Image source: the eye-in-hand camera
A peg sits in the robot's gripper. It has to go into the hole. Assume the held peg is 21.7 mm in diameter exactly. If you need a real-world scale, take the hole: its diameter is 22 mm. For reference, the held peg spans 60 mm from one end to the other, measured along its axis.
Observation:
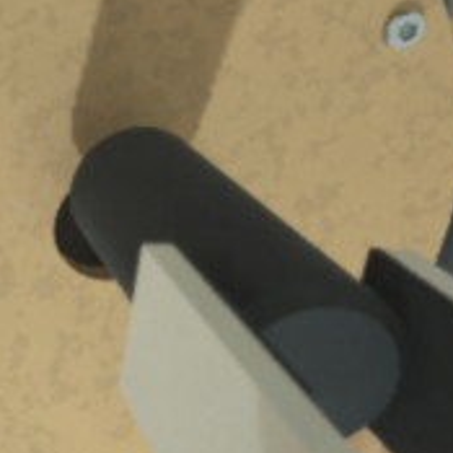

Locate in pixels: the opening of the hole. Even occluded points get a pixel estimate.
(115, 225)

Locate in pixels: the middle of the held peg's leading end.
(131, 185)

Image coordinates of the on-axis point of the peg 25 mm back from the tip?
(187, 246)

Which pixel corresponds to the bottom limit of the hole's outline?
(107, 280)

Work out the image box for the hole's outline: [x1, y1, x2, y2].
[53, 167, 177, 280]

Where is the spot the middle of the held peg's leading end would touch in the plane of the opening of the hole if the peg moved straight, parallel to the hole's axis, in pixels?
(119, 172)

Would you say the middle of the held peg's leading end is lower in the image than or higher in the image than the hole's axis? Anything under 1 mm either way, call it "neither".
Higher

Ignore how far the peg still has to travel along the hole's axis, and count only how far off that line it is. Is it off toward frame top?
Yes
